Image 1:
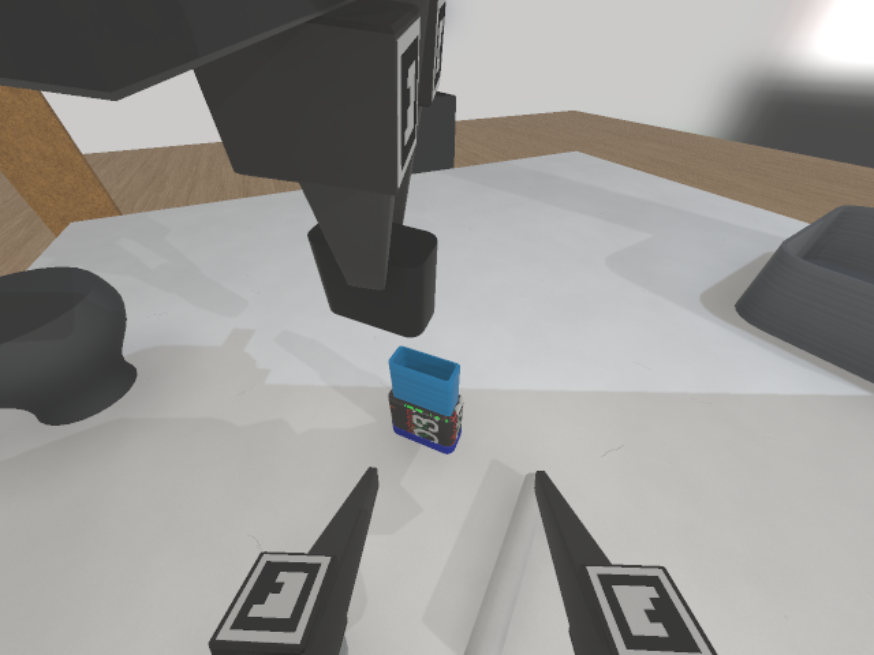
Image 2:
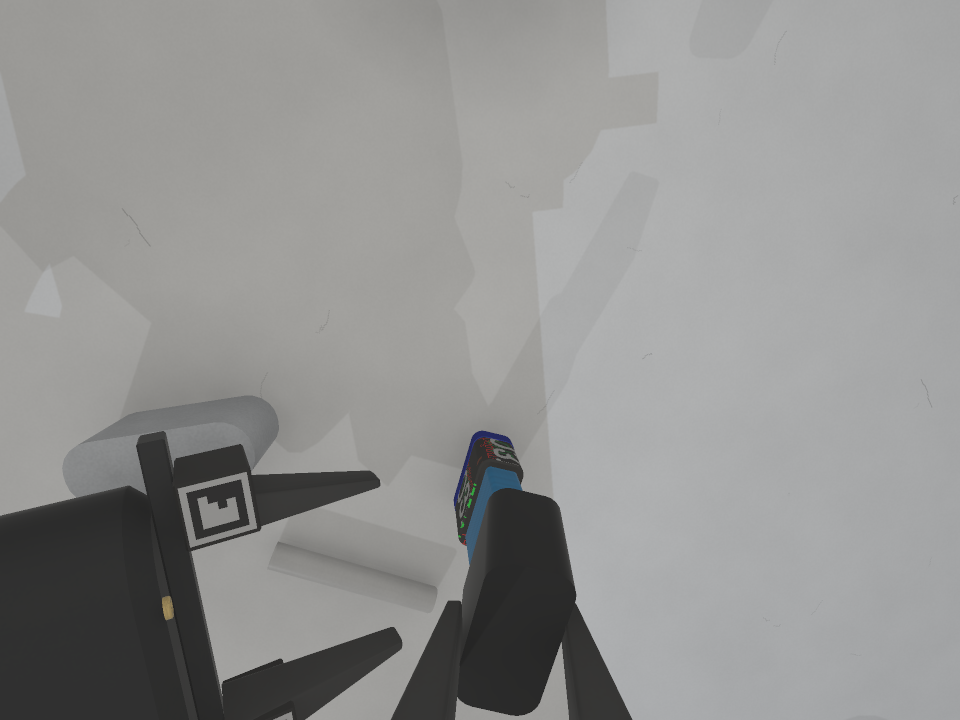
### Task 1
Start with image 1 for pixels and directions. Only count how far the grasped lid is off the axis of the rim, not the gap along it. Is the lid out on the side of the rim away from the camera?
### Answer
Yes
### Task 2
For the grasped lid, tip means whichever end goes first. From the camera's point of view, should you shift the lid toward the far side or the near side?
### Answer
The near side
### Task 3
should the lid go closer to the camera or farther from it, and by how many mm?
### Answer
closer to the camera, 2.3 mm
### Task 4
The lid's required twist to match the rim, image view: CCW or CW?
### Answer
CW
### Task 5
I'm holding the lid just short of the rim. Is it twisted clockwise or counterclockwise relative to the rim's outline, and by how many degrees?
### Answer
Counterclockwise, 2 degrees.
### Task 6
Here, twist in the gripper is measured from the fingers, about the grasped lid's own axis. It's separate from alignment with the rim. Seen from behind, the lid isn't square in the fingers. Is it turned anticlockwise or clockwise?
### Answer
clockwise
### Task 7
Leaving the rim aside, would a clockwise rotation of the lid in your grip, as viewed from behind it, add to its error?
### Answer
Yes
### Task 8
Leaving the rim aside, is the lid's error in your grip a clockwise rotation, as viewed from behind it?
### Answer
Yes
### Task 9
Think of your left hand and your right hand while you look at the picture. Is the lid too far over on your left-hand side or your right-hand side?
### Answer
It's too far over on the left-hand side.
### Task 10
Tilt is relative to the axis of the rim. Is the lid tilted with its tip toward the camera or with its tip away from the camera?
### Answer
It's tilted 8° with its tip away from the camera.
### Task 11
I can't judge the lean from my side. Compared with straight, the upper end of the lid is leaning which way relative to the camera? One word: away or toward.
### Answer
toward
